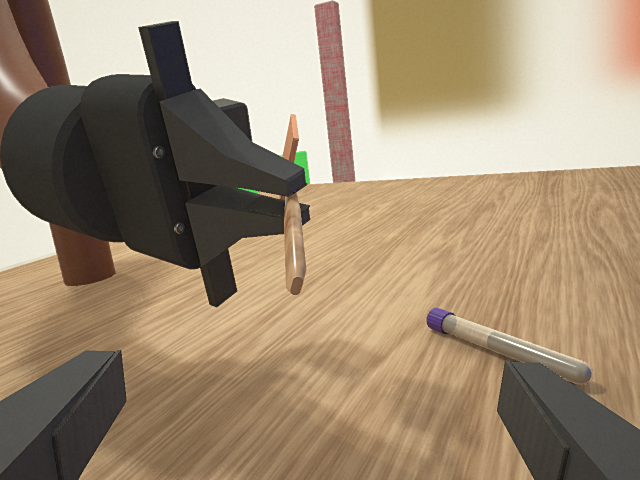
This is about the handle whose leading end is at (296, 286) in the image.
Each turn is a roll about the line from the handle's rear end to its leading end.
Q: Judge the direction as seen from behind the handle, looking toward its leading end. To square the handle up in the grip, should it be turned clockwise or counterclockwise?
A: Clockwise
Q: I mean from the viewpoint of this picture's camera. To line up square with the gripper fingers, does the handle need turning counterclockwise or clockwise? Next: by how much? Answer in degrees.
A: 18 degrees counterclockwise
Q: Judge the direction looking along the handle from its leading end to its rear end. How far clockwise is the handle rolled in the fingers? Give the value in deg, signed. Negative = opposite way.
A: 18
